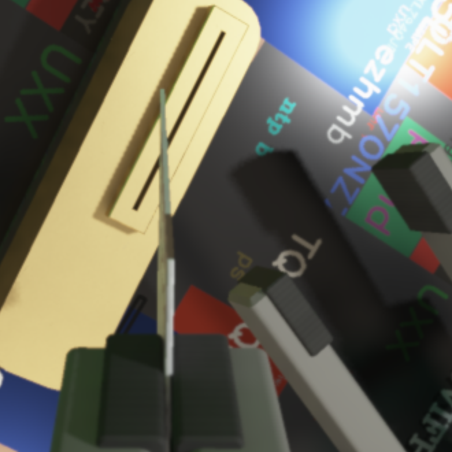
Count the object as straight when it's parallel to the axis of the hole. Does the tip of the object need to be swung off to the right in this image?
No.

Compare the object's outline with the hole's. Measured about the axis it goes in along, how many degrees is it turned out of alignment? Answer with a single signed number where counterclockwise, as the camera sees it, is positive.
+29 degrees

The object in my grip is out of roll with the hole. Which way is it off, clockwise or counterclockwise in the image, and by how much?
Counterclockwise, by 29°.

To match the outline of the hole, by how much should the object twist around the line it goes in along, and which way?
Clockwise, 29°.

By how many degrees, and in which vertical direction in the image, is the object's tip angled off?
13° up

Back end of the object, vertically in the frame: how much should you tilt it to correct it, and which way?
13°, up

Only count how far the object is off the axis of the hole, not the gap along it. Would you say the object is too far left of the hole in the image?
Yes

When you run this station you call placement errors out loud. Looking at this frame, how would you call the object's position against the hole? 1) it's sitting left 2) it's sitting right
1

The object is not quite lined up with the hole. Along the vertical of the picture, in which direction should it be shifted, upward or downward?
Upward

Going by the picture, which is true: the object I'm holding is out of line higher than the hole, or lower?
lower

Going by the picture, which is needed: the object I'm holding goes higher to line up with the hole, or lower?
higher
